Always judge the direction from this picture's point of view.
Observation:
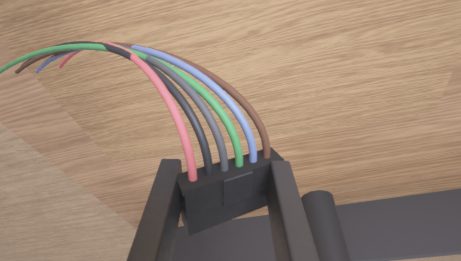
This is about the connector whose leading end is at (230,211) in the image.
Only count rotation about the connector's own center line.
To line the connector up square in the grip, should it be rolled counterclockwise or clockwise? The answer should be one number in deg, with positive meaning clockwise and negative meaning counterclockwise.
+26

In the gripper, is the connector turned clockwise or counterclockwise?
counterclockwise
